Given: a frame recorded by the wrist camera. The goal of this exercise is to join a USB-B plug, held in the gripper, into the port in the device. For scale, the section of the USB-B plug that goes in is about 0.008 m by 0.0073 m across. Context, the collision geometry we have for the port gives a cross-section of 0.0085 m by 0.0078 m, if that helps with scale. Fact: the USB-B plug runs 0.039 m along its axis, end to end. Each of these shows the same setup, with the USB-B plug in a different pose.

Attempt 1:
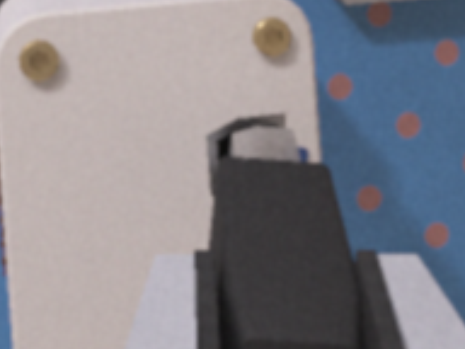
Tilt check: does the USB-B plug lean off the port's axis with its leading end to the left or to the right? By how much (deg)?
Right, 10 deg

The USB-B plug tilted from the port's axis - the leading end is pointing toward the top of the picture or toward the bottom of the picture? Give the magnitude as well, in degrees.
Up, 16 deg

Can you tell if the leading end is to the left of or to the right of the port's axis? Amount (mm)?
Right, 0.7 mm

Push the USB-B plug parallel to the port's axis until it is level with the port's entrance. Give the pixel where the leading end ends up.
[254, 149]

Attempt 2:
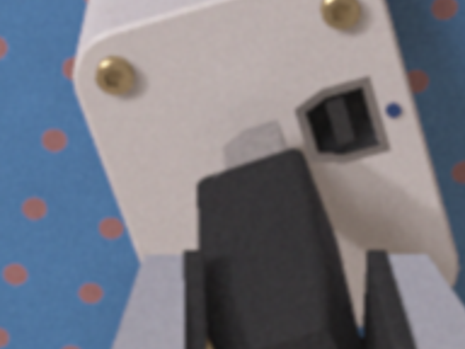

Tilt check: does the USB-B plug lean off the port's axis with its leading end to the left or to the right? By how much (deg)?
0 deg

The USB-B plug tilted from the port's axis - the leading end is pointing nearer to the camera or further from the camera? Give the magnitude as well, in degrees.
0 deg

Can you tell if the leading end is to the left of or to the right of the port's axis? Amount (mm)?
Left, 10.6 mm

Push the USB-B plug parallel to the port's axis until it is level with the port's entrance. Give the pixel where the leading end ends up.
[256, 136]

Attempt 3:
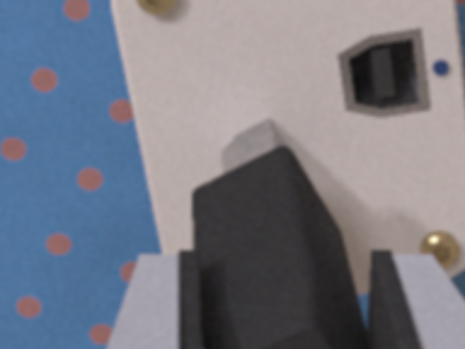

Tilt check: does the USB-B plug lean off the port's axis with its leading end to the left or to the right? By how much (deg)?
0 deg

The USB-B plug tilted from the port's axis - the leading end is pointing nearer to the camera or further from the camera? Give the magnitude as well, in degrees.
0 deg

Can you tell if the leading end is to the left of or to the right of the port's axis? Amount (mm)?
Left, 16.9 mm

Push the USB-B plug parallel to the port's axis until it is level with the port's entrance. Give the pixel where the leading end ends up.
[258, 155]

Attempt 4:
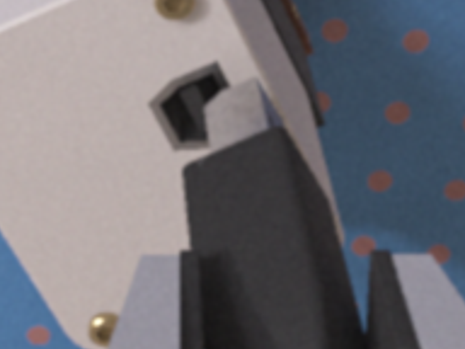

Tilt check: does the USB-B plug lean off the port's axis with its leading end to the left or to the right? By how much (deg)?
Left, 2 deg

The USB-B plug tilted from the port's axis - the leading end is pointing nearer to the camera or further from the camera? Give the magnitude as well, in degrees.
Nearer, 9 deg

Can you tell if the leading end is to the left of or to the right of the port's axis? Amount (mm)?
Right, 5.3 mm

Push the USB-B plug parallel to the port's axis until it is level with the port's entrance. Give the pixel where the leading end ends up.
[239, 95]

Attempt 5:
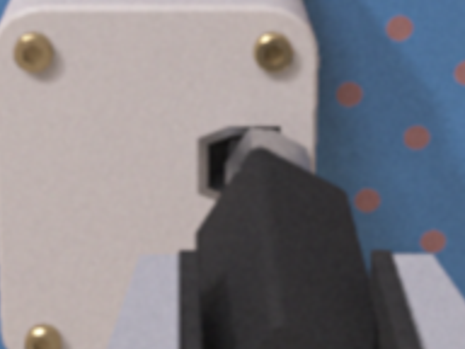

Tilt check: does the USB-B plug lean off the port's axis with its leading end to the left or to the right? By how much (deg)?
Right, 1 deg

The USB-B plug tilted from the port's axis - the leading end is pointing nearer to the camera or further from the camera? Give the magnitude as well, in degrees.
Nearer, 2 deg

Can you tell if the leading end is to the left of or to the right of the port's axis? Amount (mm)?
Right, 3.2 mm

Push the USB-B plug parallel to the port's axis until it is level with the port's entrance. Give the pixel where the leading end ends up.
[262, 152]

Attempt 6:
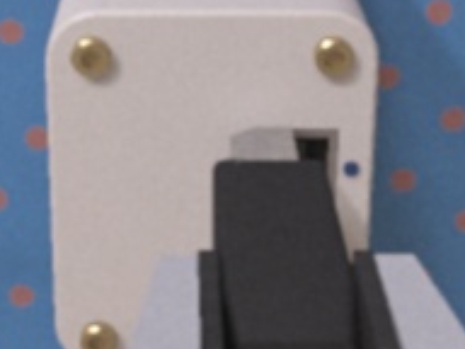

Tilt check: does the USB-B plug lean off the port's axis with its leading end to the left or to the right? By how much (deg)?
0 deg

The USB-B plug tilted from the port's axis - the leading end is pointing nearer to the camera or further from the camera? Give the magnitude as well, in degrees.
0 deg

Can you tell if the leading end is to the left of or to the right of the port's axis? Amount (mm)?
Left, 4.1 mm

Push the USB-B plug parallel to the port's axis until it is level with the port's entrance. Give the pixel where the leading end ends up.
[259, 152]

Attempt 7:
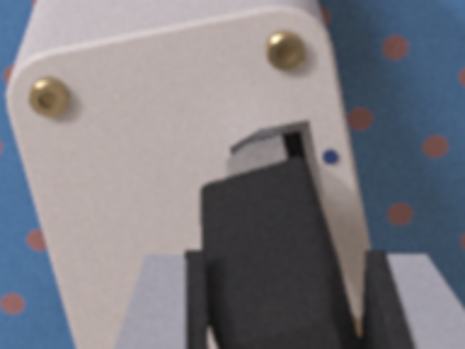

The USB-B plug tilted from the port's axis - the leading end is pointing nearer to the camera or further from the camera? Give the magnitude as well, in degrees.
Further, 4 deg

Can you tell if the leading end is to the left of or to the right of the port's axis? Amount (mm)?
Left, 1.8 mm

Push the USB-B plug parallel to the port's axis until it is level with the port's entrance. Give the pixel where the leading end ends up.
[260, 168]

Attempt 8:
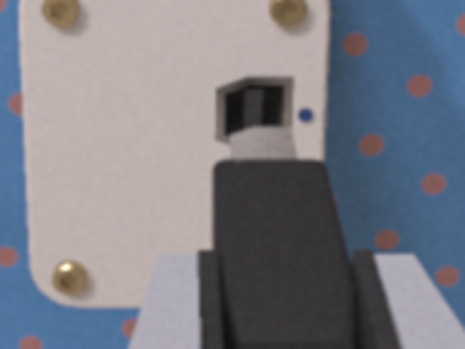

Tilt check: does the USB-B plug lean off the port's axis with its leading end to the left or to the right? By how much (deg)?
0 deg

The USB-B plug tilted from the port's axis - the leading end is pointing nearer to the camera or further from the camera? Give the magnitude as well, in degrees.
0 deg

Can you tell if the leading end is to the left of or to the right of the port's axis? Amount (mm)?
0.0 mm

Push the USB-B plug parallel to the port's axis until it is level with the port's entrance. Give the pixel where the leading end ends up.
[253, 114]
